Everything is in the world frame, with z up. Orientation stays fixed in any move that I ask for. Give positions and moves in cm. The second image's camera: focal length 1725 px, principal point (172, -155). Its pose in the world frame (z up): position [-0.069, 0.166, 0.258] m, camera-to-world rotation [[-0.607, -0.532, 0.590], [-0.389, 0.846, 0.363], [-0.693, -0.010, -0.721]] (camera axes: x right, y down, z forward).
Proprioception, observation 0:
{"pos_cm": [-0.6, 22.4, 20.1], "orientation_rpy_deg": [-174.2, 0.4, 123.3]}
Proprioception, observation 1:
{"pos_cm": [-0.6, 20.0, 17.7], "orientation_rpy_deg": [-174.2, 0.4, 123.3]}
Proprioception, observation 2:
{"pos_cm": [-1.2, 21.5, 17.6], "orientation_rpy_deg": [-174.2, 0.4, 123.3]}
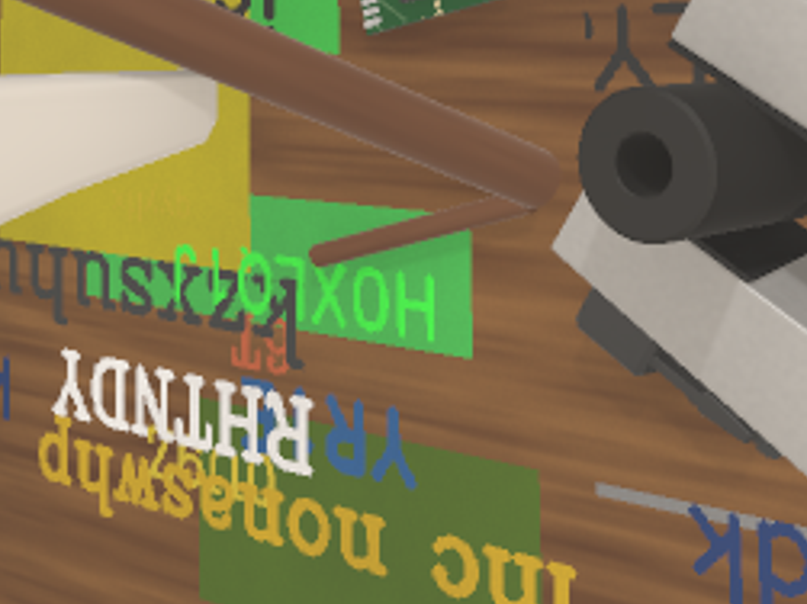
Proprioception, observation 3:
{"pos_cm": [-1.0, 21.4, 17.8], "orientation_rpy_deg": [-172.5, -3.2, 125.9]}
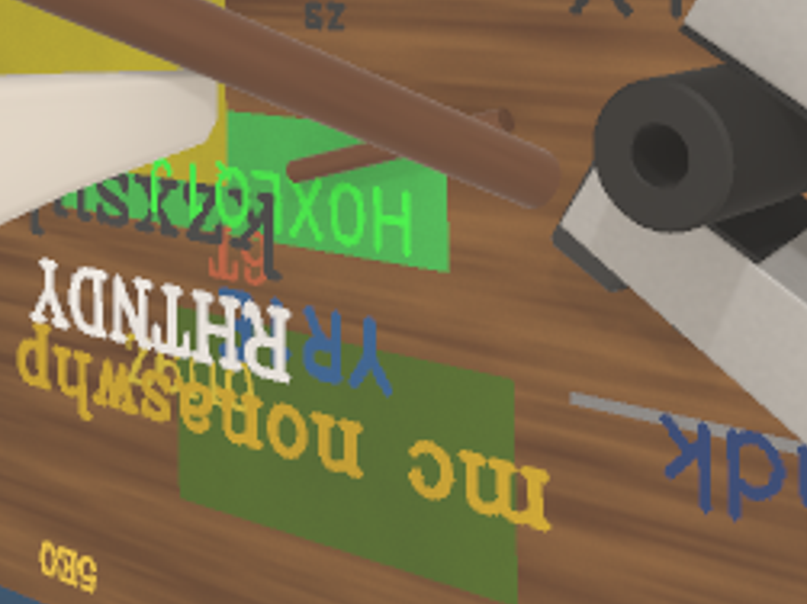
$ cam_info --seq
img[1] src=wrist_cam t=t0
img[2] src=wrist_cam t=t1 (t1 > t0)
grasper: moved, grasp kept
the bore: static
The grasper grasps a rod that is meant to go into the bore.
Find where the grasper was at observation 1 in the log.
[-0.6, 20.0, 17.7]

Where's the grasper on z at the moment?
17.8

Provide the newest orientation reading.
[-172.5, -3.2, 125.9]
